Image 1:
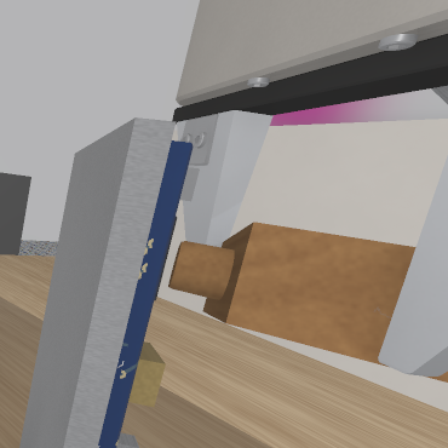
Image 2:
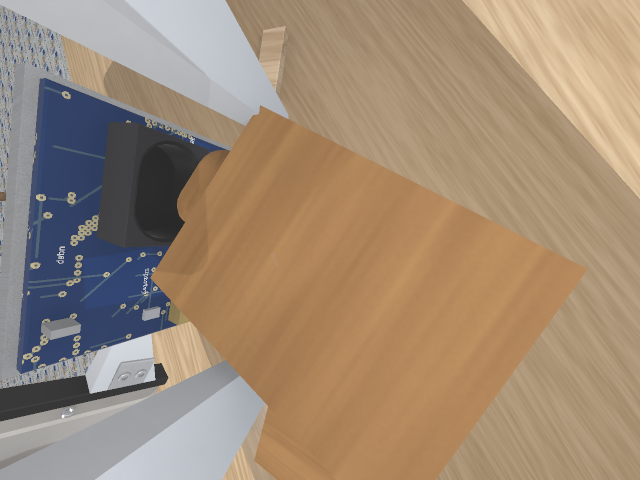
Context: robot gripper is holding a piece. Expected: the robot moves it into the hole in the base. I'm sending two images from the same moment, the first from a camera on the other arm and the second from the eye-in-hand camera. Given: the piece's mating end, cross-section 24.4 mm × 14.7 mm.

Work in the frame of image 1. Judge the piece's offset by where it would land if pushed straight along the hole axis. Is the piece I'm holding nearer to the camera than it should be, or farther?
It's farther than it should be.

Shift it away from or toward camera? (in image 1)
Toward

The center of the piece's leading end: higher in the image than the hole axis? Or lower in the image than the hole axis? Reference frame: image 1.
lower

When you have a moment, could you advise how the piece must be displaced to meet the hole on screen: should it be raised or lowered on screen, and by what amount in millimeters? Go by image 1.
Raised, 3.6 mm

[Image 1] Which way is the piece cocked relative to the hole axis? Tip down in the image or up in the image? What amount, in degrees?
up, 4 degrees

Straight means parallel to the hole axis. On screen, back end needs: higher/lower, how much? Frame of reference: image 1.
Higher, 4°

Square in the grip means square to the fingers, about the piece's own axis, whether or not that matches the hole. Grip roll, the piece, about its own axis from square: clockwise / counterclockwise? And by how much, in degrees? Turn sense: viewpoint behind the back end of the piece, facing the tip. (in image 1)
clockwise, 12 degrees

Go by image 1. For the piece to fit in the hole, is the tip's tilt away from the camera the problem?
Yes

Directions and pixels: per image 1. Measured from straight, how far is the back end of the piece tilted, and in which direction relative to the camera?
20°, toward the camera

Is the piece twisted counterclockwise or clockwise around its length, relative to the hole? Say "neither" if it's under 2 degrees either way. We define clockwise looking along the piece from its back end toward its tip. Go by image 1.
clockwise

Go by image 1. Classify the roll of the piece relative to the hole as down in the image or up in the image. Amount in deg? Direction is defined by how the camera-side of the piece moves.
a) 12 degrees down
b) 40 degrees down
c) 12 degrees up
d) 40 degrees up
c
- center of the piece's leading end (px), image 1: (174, 265)
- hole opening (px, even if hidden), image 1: (147, 248)
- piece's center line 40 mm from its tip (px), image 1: (346, 302)
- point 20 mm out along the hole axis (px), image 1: (219, 259)
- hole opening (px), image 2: (171, 193)
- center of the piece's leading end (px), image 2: (208, 186)
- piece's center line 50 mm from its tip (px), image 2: (344, 287)
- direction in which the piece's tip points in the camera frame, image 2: [-0.77, -0.53, 0.37]
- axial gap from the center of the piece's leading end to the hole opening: 10.0 mm
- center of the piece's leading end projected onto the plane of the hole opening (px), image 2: (186, 182)
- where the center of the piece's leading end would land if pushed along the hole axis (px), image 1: (140, 259)

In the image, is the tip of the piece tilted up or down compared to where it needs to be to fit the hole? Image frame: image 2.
up
